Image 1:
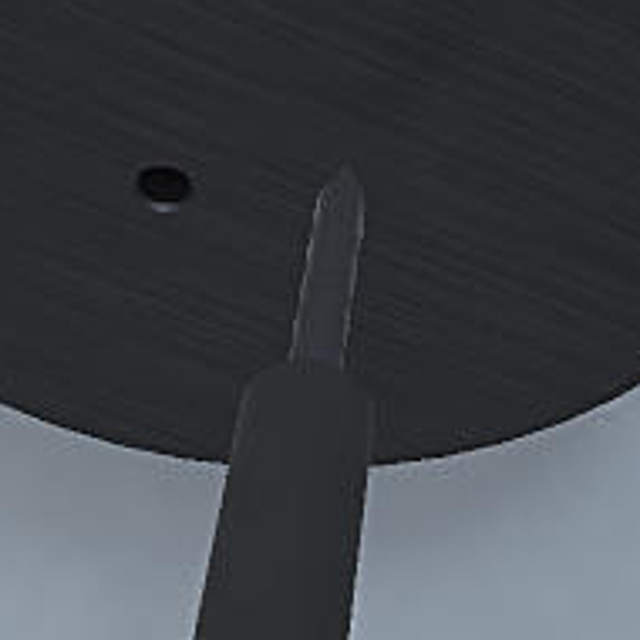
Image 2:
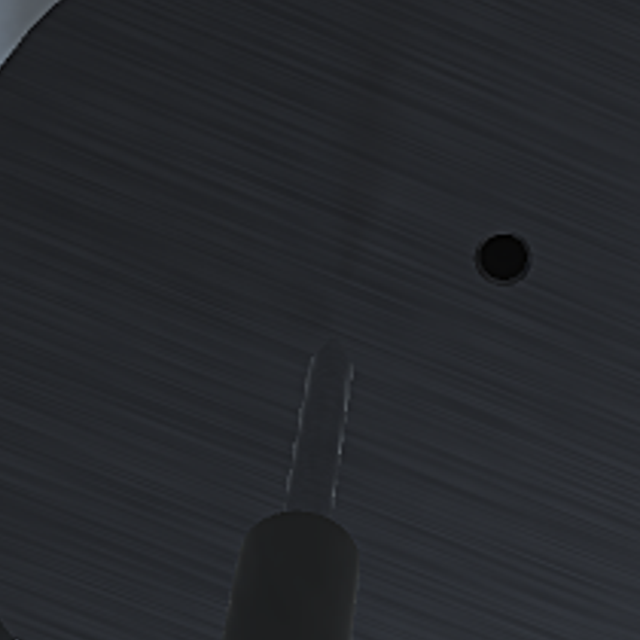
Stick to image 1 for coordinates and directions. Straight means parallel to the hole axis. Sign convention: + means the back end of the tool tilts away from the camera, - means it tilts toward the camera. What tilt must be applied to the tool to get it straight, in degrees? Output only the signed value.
+13
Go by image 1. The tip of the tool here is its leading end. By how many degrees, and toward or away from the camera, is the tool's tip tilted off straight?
13 degrees, away from the camera.
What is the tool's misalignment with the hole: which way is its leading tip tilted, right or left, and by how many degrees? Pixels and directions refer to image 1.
Right, 2 degrees
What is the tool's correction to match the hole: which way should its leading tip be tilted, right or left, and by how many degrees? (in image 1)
Left, 2 degrees
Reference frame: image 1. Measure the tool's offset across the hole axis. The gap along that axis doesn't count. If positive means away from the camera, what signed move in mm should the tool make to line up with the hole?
+8.8 mm
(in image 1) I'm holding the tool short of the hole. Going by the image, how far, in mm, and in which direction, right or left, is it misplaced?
16.8 mm, right
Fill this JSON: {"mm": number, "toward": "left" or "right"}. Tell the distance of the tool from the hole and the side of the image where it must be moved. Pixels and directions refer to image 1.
{"mm": 16.8, "toward": "left"}
